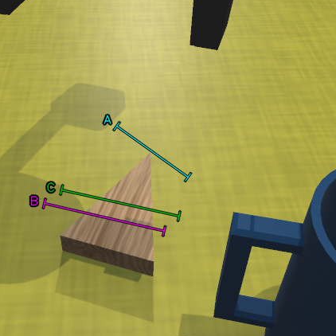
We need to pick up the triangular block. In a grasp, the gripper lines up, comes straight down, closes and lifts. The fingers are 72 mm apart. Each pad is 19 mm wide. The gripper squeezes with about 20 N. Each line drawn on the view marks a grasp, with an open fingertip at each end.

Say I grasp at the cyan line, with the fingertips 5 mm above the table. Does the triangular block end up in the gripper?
No
